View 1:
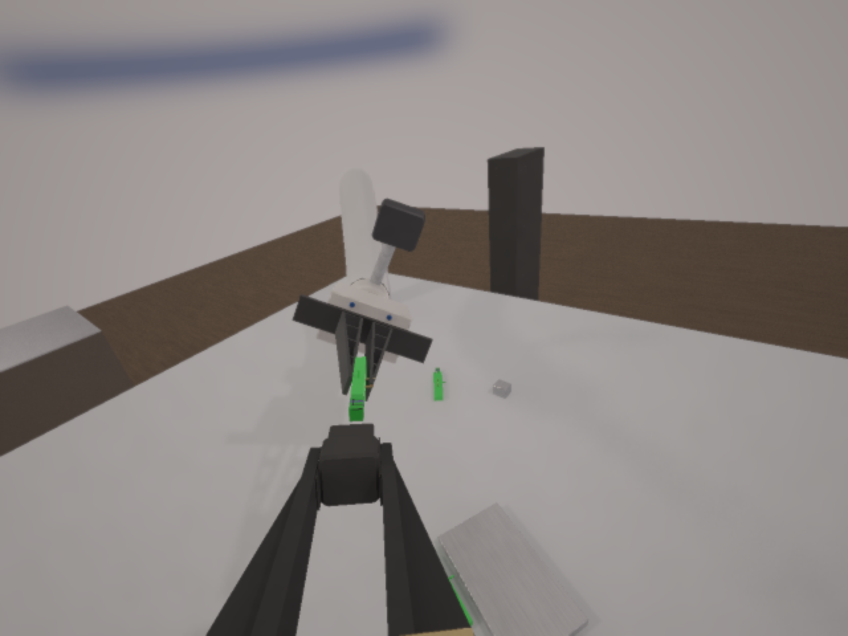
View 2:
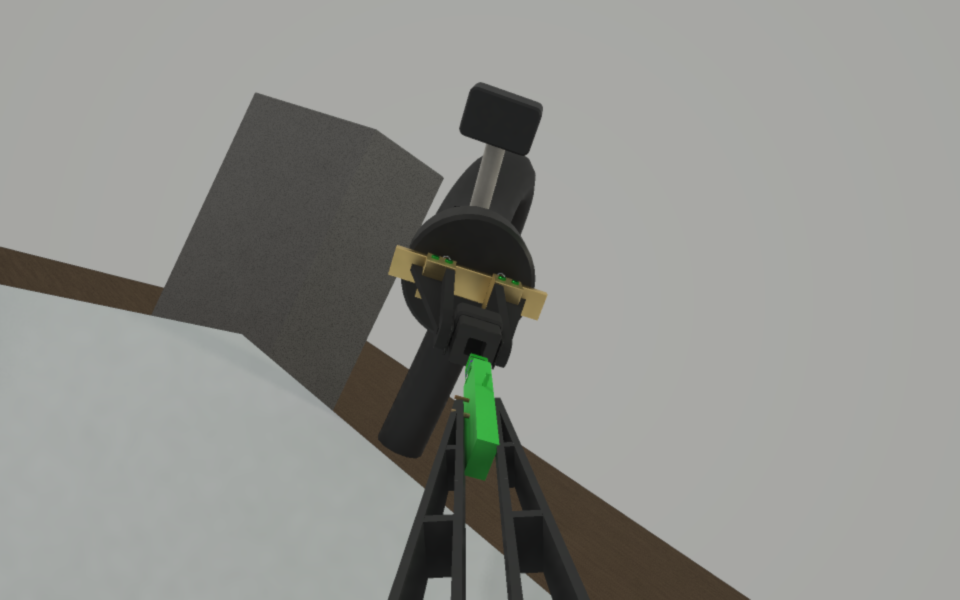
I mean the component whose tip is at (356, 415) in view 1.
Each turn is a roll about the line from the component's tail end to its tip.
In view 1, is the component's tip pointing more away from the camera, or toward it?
toward

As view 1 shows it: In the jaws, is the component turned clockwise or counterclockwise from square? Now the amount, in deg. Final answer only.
counterclockwise, 21 degrees
